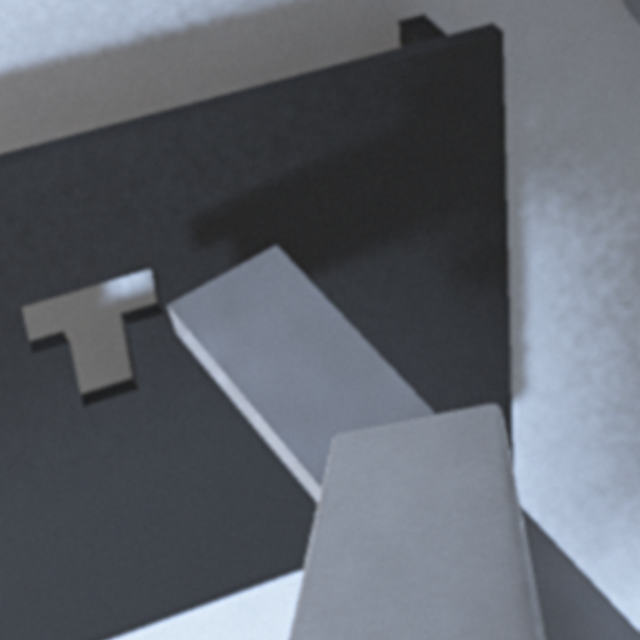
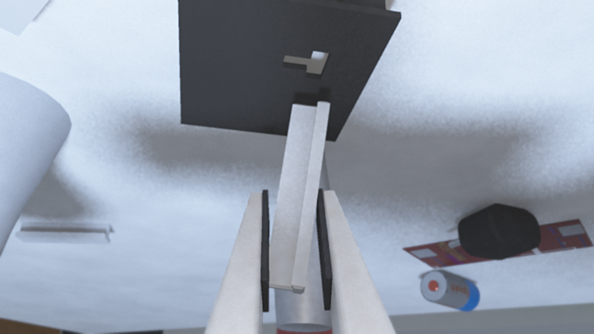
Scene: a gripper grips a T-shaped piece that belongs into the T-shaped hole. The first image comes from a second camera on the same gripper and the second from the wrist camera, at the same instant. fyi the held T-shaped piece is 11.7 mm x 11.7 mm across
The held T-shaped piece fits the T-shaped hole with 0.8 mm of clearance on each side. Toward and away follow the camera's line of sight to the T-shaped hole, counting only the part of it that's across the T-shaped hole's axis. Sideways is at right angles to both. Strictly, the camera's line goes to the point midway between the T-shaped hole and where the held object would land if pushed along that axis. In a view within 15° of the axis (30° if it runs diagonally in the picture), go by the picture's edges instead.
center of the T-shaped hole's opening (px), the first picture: (101, 344)
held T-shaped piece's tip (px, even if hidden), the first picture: (232, 314)
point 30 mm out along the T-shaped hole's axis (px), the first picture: (210, 523)
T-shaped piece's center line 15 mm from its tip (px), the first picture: (312, 405)
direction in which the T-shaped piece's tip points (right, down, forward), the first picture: [-0.55, -0.57, 0.61]
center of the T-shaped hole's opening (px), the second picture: (304, 64)
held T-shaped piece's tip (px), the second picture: (311, 107)
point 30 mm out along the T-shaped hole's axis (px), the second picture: (303, 149)
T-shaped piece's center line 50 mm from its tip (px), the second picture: (288, 260)
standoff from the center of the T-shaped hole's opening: 8 mm
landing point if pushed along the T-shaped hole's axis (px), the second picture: (311, 86)
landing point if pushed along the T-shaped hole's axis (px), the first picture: (202, 273)
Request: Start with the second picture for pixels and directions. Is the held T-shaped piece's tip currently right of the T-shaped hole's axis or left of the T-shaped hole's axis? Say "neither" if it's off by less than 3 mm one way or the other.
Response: neither
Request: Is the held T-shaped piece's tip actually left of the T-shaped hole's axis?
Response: no
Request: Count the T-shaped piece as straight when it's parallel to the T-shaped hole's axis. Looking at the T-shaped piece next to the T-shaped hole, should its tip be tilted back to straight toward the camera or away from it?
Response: Its tip should be tilted back away from the camera.
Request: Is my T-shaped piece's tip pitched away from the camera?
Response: No.
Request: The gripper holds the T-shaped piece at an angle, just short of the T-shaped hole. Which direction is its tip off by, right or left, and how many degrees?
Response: Right, 7 degrees
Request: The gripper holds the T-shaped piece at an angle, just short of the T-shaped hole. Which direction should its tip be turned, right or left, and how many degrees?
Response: Left, 7 degrees
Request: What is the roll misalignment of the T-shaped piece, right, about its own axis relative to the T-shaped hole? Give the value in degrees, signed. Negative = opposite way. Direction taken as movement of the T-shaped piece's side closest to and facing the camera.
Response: -10
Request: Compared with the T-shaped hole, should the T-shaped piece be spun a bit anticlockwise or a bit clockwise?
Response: clockwise
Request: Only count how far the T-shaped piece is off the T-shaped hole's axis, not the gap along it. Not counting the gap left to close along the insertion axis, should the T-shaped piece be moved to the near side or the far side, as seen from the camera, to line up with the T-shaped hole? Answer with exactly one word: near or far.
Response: near
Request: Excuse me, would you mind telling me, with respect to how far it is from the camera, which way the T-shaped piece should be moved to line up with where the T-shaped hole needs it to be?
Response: Nearer the camera
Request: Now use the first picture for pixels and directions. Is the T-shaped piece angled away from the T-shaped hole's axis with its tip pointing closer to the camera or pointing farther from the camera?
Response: closer
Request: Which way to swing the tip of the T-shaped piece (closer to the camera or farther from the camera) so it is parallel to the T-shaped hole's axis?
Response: farther
